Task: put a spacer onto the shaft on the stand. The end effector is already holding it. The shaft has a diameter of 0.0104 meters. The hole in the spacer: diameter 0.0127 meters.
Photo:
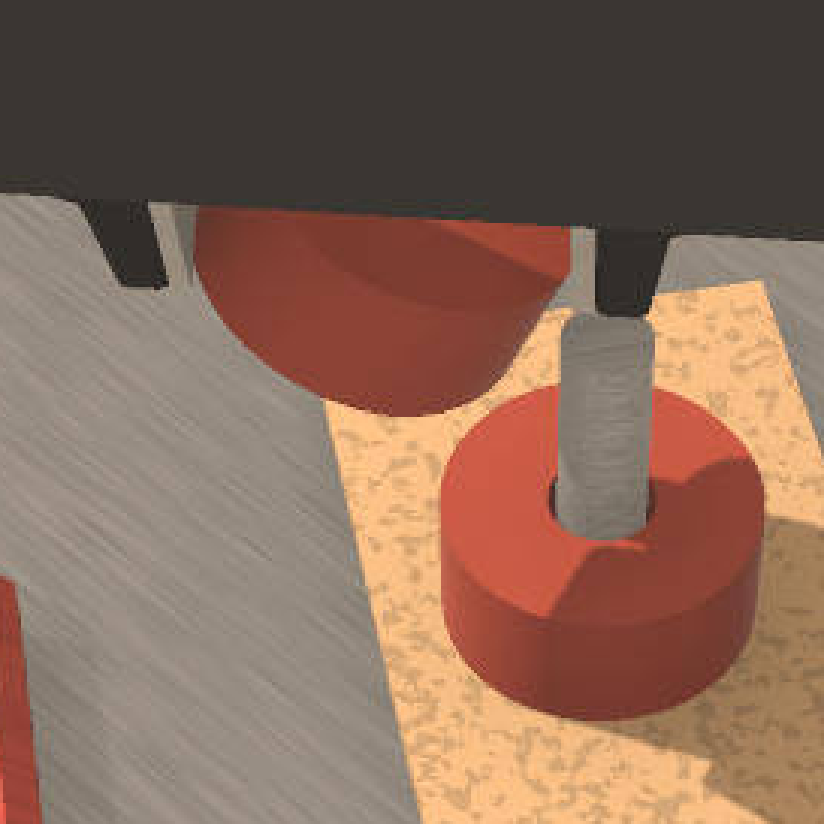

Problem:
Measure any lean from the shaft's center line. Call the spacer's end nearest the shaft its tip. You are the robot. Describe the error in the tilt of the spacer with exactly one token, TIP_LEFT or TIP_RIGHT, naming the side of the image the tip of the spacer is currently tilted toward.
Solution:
TIP_LEFT

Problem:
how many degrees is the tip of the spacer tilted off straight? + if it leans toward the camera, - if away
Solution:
-3°

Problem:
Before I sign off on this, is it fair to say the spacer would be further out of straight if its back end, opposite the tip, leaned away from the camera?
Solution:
No

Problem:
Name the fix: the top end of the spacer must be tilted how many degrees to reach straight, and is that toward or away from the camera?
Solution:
3 degrees away from the camera

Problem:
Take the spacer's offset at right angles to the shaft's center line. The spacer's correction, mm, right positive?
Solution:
26.9 mm

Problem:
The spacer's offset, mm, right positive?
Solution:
-26.9 mm
